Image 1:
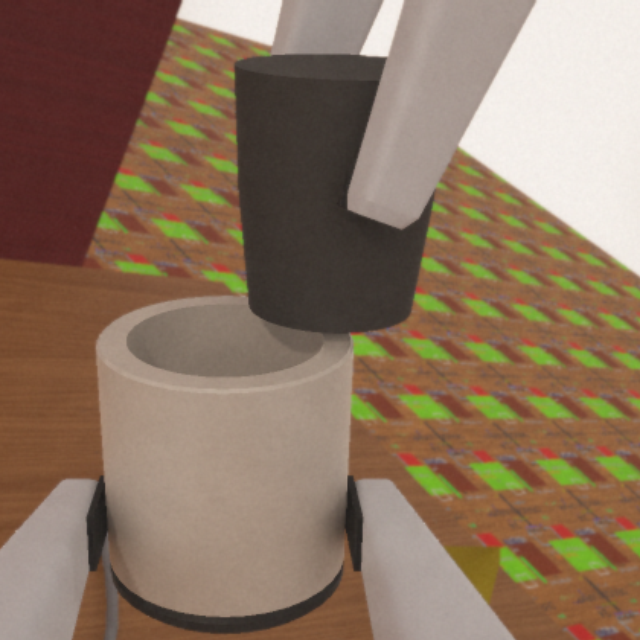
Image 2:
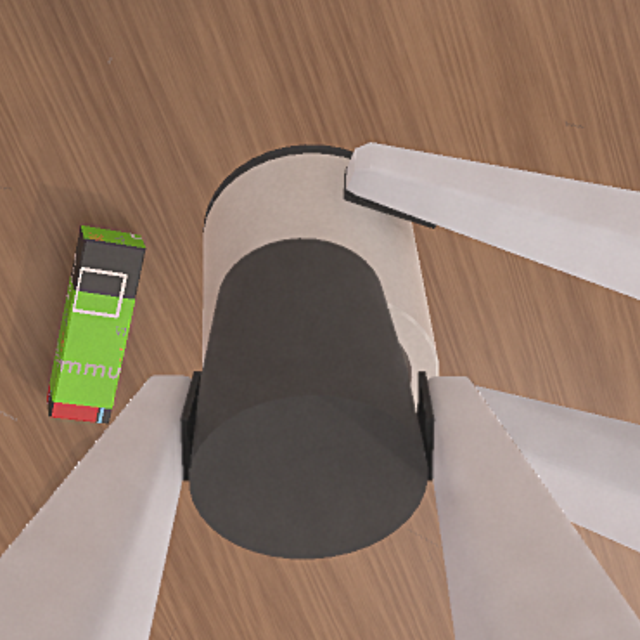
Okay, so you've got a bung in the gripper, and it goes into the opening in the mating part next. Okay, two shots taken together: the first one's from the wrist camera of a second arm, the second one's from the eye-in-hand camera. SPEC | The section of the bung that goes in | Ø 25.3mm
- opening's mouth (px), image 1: [225, 337]
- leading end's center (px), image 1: [329, 306]
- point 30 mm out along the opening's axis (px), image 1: [222, 98]
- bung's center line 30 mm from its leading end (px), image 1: [342, 73]
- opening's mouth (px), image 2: [321, 382]
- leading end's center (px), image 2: [300, 305]
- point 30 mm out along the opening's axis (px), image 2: [337, 556]
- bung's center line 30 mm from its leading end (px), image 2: [308, 476]
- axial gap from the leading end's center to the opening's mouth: 1.5 mm
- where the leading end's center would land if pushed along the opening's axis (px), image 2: [300, 297]
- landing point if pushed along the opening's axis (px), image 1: [329, 316]

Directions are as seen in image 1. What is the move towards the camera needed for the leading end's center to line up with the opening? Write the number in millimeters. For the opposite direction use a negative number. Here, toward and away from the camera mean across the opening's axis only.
8.3

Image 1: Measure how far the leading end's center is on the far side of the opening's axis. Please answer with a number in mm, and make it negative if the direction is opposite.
8.3

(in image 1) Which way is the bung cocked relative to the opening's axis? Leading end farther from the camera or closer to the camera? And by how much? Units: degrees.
closer, 2 degrees
